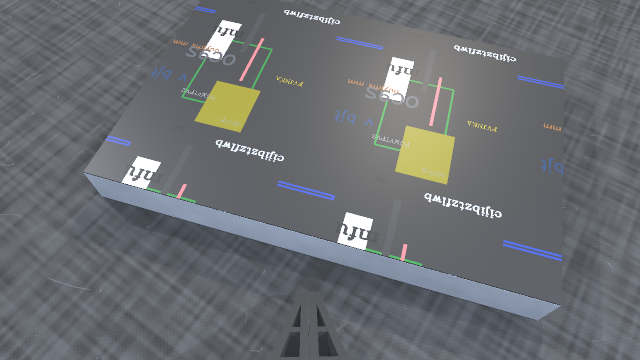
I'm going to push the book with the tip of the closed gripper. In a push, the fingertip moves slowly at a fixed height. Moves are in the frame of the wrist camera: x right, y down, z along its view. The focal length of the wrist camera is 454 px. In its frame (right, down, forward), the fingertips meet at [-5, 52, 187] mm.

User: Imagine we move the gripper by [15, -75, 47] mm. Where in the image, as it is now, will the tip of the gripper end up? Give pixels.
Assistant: [339, 133]

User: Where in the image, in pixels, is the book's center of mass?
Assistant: [345, 124]

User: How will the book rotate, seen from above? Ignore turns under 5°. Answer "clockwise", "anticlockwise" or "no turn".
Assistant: no turn

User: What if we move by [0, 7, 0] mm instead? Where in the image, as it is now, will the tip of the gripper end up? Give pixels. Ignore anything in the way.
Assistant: [308, 321]

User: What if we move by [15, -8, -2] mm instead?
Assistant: [346, 287]

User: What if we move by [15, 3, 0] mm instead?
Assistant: [344, 312]

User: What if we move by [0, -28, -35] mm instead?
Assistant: [306, 250]
